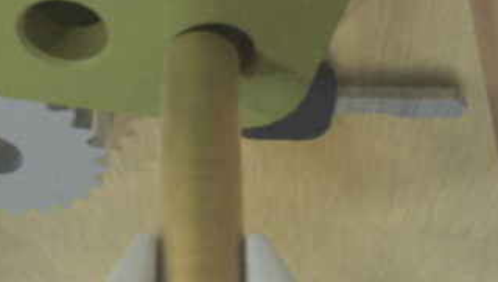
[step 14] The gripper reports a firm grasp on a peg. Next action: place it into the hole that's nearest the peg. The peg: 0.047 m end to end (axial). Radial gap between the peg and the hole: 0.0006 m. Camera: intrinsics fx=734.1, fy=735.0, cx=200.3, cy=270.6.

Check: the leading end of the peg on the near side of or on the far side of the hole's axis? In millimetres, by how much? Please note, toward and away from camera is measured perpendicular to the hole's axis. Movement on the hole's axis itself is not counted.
0.0 mm
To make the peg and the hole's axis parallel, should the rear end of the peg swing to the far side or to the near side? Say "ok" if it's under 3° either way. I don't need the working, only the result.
far side
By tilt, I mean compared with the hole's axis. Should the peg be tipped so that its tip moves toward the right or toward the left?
Its tip should move toward the right.
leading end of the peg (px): (200, 60)
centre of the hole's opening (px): (214, 57)
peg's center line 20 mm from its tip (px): (200, 172)
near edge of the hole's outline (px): (216, 27)
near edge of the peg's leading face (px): (201, 31)
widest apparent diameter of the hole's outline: 83 px
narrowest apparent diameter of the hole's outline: 58 px
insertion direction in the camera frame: [0.04, -0.90, 0.43]
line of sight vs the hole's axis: 48°
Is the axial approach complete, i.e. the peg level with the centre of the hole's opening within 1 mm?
yes
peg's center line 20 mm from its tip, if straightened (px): (195, 179)
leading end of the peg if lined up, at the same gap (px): (214, 60)
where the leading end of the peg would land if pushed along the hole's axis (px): (200, 57)
